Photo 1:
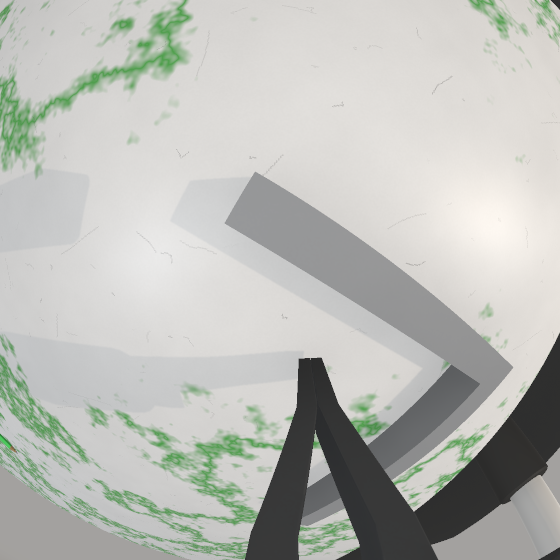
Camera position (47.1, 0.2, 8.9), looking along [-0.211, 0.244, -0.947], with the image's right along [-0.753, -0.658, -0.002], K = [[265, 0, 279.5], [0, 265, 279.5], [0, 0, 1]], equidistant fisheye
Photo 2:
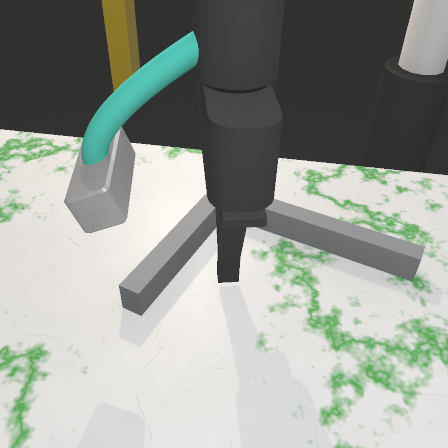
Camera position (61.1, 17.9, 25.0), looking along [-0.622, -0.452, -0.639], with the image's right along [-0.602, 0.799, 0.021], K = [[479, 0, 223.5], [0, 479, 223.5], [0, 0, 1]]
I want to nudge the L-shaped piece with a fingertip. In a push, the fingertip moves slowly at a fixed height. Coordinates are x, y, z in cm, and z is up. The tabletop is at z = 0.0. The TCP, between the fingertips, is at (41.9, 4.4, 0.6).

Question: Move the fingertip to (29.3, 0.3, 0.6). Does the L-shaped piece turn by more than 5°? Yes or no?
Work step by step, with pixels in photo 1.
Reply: The push goes from (309, 372) to (489, 413).
In photo 1, it goes mostly right.
The center of mass is at (390, 414). Projected to the push's height, it's at (387, 407).
The push's line passes above the center of mass.
Pushing right, above the center of mass, turns it clockwise.
Answer: Yes

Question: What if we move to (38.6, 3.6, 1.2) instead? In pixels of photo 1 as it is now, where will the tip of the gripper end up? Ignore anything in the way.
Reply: (377, 402)
